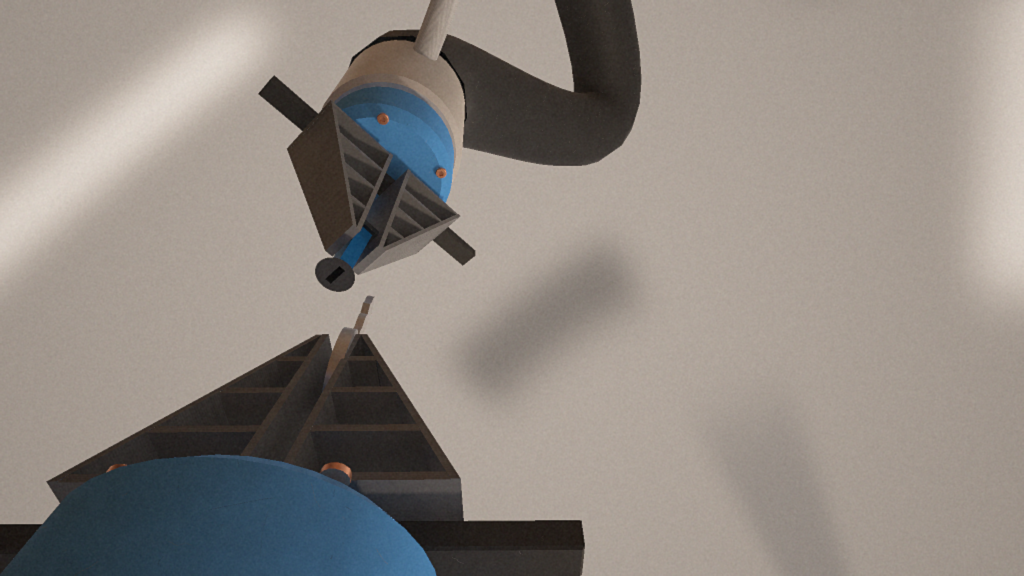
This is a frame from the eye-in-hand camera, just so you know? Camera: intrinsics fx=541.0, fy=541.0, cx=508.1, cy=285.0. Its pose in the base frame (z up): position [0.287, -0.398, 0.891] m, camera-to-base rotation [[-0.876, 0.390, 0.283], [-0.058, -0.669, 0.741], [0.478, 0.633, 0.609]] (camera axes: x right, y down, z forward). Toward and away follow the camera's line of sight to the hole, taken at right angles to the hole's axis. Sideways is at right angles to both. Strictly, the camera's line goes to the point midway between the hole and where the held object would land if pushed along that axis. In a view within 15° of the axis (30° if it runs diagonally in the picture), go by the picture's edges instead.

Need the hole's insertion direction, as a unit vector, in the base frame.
[0.00, 0.98, 0.21]

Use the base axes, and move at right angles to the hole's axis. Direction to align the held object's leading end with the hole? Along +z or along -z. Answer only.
-z

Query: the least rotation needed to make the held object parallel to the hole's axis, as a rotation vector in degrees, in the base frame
[0, -1, 3]

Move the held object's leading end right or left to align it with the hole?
left

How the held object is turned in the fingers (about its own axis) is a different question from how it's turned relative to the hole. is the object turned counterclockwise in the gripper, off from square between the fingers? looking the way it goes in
no

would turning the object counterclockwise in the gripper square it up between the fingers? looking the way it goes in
yes

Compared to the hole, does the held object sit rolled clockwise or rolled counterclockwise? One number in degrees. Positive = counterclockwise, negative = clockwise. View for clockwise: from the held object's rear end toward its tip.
34

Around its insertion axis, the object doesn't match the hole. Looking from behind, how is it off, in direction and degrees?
Counter-clockwise by 34°

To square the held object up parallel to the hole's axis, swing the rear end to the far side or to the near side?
far side

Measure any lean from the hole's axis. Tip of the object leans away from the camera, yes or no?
Yes

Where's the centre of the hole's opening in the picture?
(335, 274)

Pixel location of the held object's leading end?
(370, 298)

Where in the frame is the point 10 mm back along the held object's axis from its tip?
(364, 315)

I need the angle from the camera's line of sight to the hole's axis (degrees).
36°

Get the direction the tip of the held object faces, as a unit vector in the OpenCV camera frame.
[0.00, -0.50, 0.87]

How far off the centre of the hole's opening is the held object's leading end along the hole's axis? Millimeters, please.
9.8 mm

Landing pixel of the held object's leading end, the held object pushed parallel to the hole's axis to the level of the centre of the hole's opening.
(378, 283)

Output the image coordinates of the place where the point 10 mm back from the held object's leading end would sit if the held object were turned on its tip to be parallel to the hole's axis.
(362, 316)

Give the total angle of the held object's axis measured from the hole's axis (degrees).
3°
